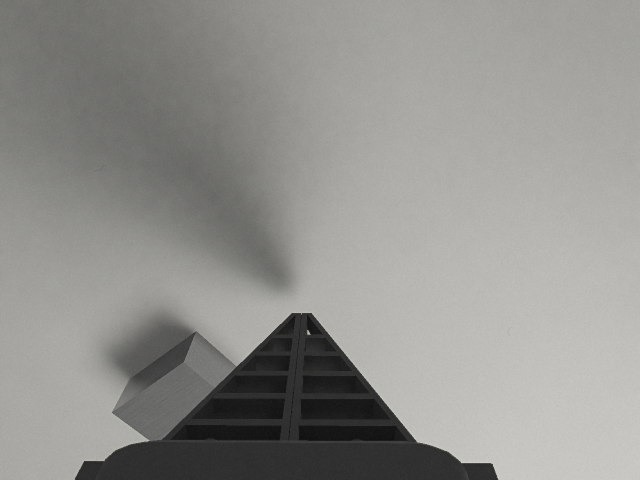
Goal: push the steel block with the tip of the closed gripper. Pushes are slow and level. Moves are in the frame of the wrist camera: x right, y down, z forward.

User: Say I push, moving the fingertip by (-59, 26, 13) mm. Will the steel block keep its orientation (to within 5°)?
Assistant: No

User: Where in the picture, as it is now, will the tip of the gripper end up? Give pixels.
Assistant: (166, 374)

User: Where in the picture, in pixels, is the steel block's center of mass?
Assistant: (184, 395)

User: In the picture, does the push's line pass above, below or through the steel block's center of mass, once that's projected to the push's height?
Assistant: Above it
